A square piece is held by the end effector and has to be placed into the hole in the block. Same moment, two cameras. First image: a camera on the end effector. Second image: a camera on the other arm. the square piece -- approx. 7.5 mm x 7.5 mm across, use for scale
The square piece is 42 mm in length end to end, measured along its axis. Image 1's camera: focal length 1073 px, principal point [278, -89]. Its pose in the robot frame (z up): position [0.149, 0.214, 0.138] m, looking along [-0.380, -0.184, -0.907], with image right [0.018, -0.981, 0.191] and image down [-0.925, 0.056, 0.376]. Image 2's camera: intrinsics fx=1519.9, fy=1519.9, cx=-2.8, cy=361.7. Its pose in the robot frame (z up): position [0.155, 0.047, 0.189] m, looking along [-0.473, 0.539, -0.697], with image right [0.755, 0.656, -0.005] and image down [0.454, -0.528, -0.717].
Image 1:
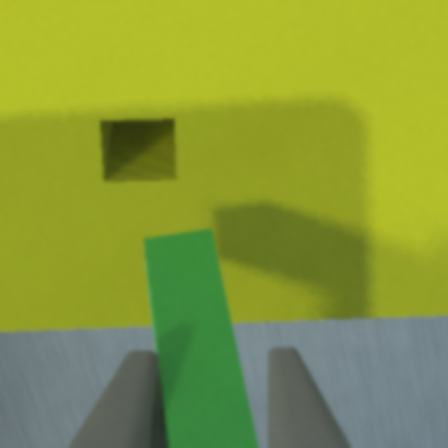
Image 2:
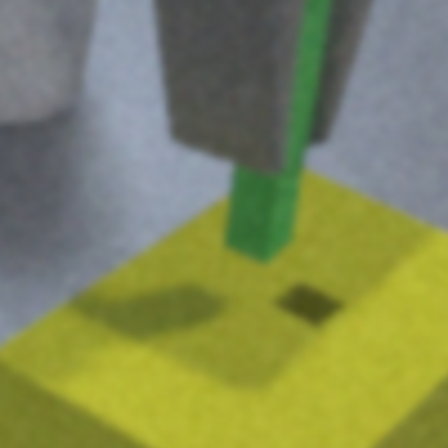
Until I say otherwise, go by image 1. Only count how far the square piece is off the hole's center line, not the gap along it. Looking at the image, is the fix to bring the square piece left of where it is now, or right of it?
The fix is to bring it left.
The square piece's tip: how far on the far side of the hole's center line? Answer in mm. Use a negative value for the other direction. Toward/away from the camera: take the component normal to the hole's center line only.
+8
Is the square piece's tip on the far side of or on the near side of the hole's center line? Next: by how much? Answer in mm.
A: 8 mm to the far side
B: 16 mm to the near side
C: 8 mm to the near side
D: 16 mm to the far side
A
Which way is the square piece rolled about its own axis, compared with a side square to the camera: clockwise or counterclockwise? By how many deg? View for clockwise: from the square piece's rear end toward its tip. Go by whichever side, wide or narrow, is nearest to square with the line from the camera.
Clockwise, 4.3°
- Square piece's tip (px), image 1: [179, 260]
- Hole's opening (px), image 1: [138, 150]
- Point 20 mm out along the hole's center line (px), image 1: [126, 269]
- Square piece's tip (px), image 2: [257, 243]
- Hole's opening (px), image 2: [307, 303]
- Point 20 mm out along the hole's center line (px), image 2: [336, 192]
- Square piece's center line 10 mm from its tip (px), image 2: [265, 190]
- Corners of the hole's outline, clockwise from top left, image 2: [269, 303], [298, 280], [346, 304], [317, 327]
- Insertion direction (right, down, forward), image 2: [-0.08, 0.78, 0.62]
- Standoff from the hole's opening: 9 mm
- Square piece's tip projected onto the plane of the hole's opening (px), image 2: [246, 293]
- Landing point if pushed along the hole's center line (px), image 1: [181, 207]
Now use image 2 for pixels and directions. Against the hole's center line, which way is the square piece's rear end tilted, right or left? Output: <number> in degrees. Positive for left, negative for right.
+3.6
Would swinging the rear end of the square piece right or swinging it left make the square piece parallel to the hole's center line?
Right
